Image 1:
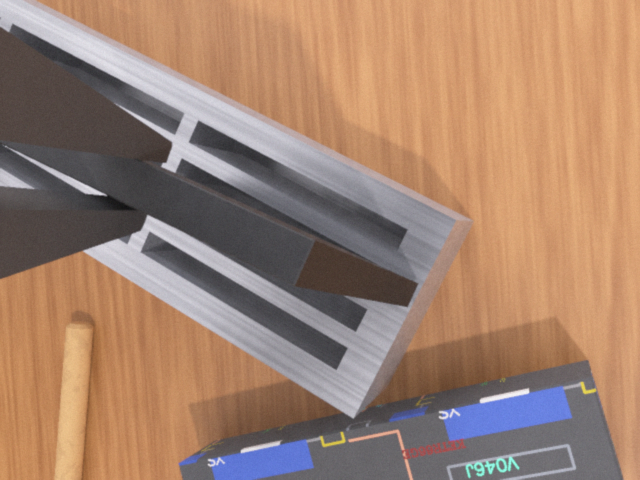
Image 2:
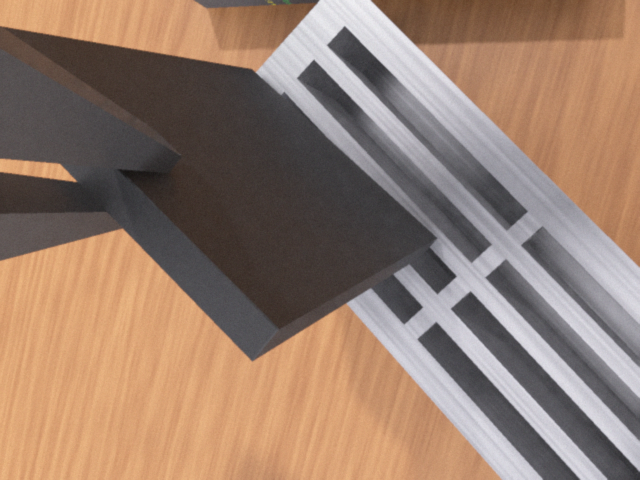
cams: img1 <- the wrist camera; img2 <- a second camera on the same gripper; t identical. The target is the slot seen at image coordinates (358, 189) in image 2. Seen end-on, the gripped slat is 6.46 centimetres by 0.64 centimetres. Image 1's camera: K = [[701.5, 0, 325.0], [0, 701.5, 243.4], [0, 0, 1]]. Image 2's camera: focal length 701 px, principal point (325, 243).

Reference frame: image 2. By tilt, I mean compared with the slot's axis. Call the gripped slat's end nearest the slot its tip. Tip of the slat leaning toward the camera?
Yes
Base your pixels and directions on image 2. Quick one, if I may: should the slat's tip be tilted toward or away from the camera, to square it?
Away
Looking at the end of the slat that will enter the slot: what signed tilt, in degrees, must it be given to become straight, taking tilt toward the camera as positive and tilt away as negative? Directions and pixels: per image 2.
-3°
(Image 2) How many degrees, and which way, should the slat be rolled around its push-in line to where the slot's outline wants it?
4° clockwise.
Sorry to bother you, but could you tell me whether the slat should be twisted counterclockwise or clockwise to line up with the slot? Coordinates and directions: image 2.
Clockwise
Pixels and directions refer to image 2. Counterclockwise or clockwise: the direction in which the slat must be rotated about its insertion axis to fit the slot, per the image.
clockwise
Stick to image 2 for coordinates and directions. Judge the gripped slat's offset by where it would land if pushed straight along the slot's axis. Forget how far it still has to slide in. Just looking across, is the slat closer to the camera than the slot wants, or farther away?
farther away
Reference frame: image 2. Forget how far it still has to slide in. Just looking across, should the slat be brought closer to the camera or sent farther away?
closer
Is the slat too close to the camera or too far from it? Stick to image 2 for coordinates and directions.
Too far
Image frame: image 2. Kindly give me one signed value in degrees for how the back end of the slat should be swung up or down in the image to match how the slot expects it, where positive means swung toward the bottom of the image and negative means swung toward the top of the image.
-8°
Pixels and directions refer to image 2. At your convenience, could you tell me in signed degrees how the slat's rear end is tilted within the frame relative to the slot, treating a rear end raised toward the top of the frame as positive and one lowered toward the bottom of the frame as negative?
-8°
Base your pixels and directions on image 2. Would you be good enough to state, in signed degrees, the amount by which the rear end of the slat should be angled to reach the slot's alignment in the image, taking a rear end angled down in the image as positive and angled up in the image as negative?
-8°
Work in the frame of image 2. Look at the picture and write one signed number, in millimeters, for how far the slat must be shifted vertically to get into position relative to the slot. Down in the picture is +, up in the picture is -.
+6 mm
